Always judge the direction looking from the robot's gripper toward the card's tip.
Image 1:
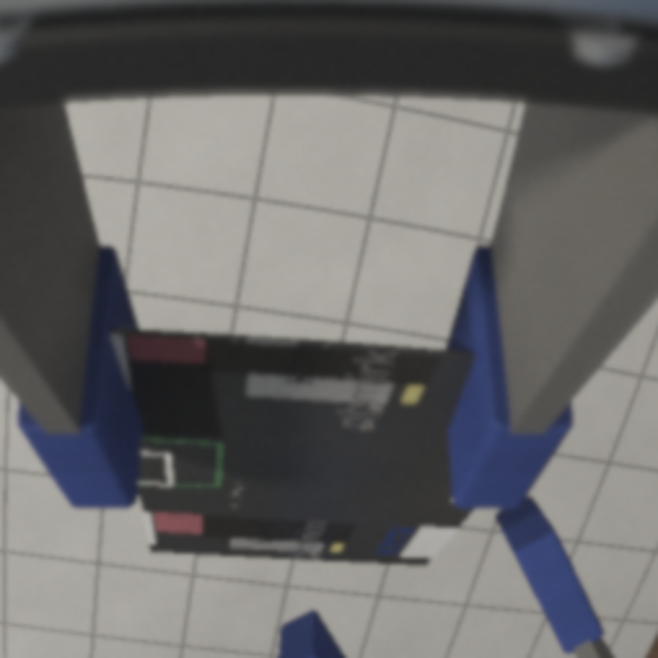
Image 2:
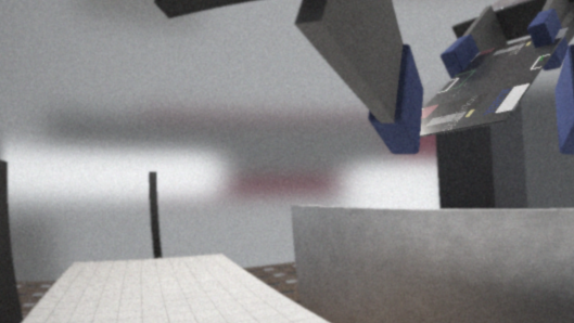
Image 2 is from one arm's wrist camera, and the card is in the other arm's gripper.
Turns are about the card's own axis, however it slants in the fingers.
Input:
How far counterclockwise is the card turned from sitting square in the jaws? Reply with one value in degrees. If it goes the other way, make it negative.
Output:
-1
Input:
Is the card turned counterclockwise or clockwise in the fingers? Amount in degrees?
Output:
clockwise, 1 deg
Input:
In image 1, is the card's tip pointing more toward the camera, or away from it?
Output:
away
